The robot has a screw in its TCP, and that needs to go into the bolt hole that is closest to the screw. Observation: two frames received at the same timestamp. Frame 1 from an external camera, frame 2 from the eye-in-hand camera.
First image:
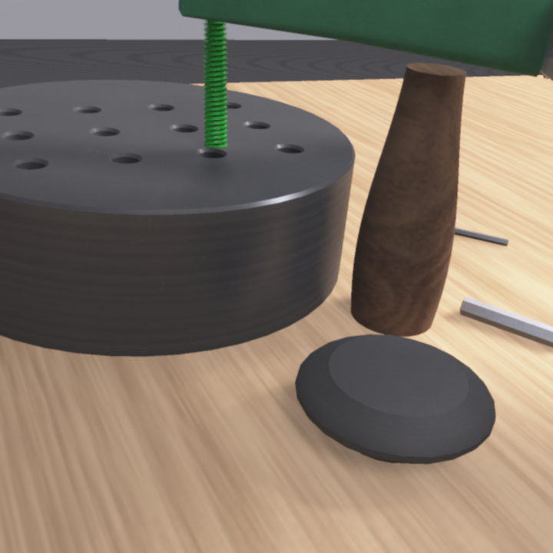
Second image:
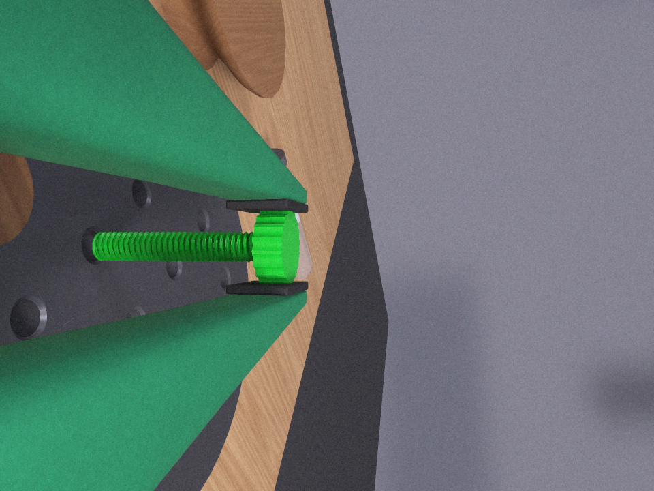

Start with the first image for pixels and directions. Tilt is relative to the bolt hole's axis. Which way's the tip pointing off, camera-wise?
Toward the camera.
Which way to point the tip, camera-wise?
Away from the camera.
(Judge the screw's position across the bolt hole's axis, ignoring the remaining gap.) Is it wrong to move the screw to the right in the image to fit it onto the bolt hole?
Yes
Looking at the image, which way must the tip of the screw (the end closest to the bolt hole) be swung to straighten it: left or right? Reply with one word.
left
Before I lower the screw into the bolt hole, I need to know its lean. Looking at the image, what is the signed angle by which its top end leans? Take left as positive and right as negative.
3°
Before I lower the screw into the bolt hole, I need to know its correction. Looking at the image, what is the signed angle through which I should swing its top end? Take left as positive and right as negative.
-3°
